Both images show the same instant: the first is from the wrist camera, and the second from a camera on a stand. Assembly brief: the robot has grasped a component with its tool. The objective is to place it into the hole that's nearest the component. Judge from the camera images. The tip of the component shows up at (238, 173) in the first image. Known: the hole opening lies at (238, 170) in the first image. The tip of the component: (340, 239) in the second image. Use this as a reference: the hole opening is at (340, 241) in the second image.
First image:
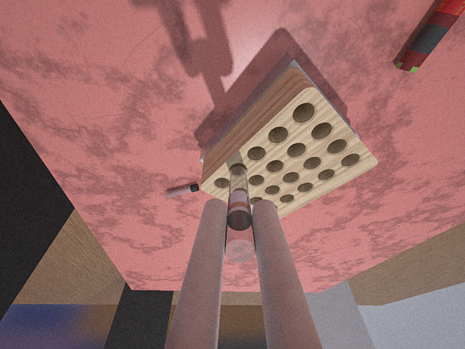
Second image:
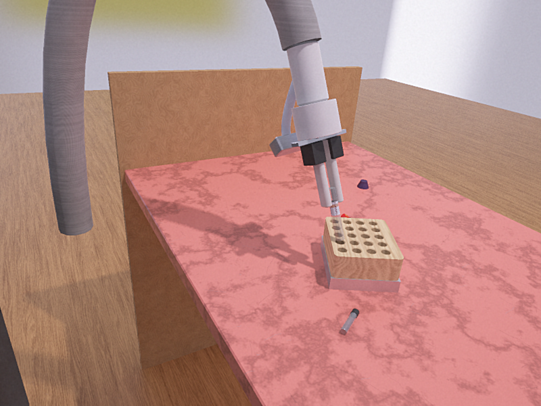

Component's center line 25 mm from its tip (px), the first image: (238, 188)
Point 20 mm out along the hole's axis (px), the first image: (239, 189)
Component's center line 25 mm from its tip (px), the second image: (337, 223)
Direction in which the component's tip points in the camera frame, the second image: [0.21, 0.96, 0.20]
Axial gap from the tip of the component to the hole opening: 3.2 mm
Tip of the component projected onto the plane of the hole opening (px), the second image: (340, 241)
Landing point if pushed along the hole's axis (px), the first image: (238, 170)
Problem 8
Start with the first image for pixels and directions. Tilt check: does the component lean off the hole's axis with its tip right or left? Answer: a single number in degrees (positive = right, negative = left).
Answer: 1.1
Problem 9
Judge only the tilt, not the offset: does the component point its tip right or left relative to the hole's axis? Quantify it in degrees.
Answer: 1.1° right
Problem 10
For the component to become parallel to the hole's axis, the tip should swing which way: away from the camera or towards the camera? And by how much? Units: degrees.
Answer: 21.5° towards
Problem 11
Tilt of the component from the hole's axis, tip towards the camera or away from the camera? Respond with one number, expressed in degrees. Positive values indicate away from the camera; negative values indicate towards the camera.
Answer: 21.5
